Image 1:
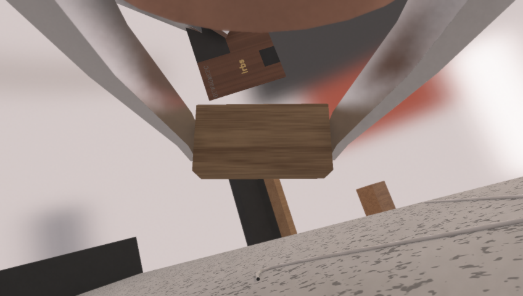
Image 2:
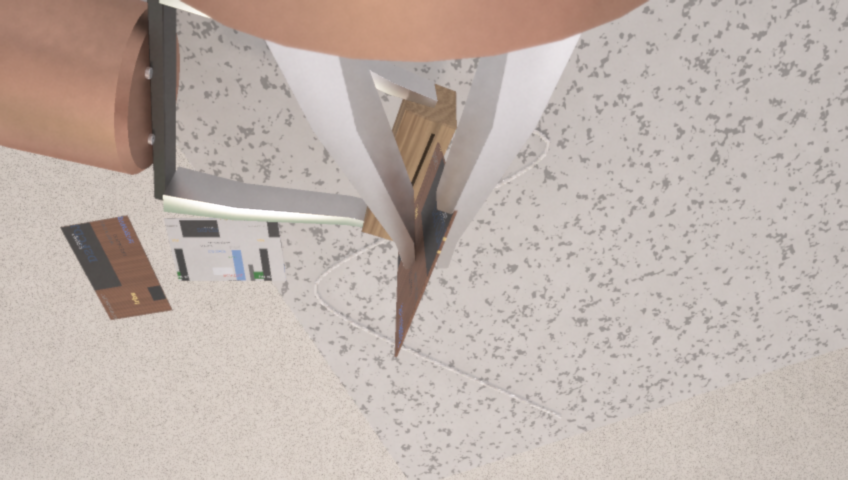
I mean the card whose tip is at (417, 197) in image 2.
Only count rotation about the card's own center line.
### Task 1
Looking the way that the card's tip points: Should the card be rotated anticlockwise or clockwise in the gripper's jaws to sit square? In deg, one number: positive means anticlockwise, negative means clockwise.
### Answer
21
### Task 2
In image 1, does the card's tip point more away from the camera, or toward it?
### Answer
toward
